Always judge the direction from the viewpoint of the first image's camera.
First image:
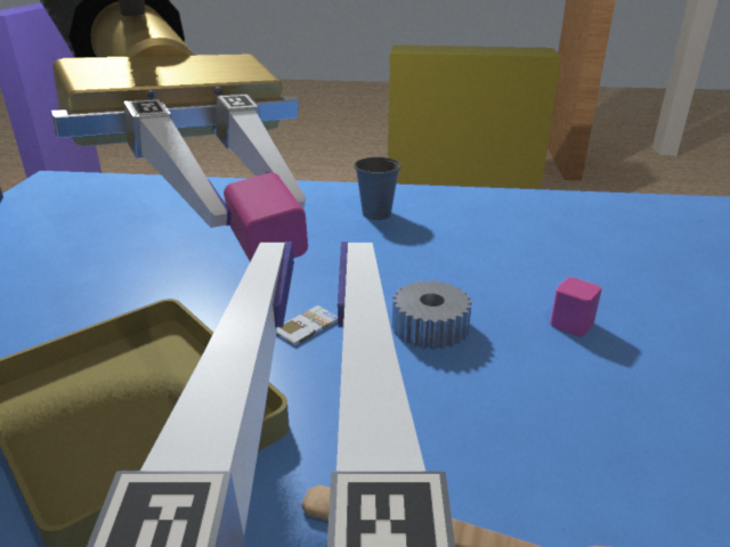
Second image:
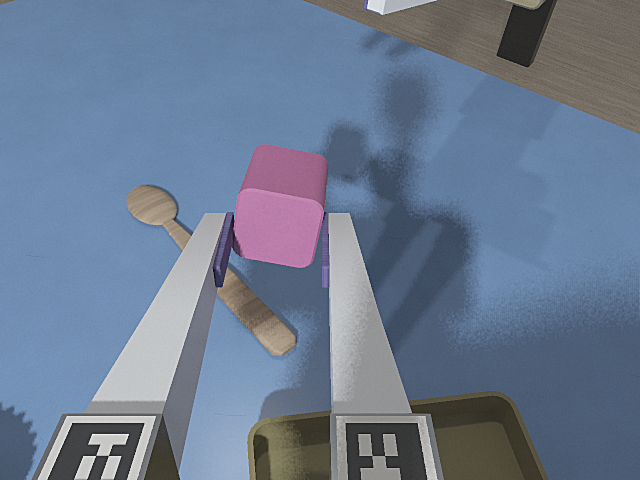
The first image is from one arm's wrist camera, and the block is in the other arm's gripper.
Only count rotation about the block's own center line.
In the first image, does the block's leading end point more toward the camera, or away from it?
toward
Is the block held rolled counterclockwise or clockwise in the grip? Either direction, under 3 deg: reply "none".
counterclockwise
